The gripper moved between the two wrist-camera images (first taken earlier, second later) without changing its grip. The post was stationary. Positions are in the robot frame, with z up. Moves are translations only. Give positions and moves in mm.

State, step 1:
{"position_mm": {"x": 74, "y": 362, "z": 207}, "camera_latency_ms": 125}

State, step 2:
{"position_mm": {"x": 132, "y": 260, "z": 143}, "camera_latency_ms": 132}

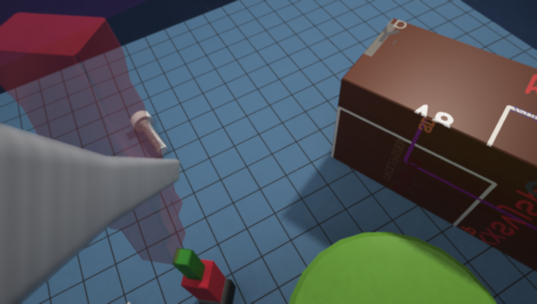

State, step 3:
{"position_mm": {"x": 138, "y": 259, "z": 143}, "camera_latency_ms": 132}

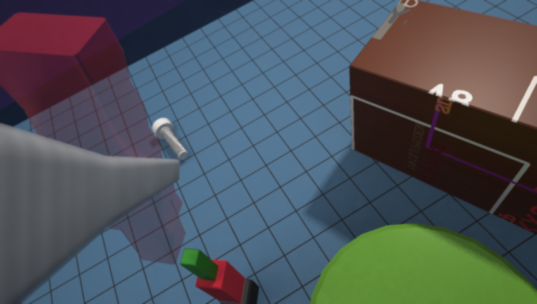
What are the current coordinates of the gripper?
{"x": 138, "y": 259, "z": 143}

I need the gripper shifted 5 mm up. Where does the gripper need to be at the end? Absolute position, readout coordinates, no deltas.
{"x": 138, "y": 259, "z": 148}

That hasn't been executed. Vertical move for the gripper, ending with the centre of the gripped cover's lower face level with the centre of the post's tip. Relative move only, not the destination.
{"x": 0, "y": 0, "z": -21}

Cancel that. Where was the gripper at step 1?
{"x": 74, "y": 362, "z": 207}
